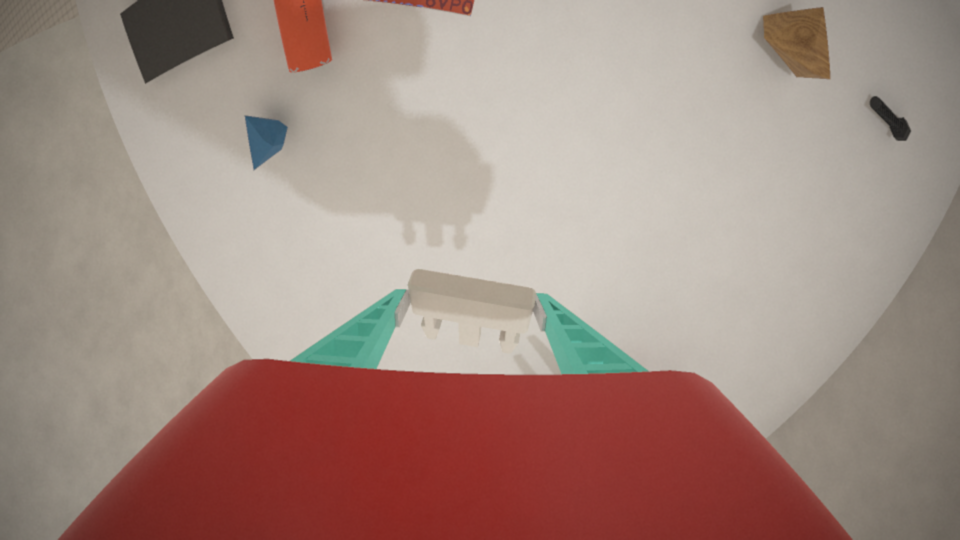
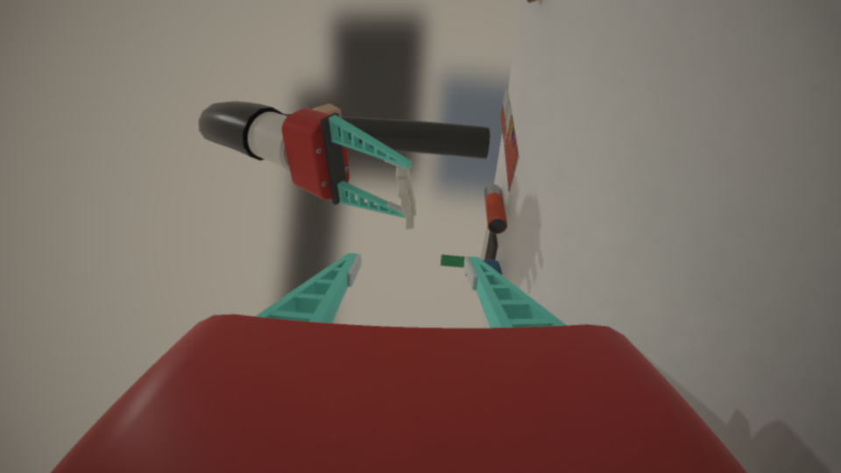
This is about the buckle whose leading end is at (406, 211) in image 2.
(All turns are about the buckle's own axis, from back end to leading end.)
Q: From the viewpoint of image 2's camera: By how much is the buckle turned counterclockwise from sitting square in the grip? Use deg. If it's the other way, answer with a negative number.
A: +10
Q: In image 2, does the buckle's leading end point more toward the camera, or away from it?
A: toward
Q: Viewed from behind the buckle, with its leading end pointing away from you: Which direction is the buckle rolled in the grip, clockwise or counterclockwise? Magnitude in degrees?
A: 10 degrees clockwise
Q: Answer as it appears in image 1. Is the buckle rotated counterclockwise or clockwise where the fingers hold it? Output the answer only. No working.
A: clockwise
